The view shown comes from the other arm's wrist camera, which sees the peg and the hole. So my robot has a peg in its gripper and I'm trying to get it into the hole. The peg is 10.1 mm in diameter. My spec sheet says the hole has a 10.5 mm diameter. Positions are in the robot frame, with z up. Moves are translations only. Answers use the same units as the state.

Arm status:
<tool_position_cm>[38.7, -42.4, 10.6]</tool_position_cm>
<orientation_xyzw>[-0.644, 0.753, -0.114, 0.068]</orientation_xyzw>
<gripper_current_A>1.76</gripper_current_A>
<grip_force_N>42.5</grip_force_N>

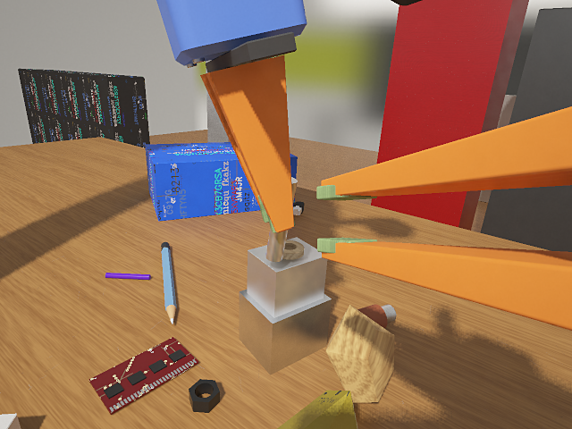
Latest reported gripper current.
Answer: 1.76 A
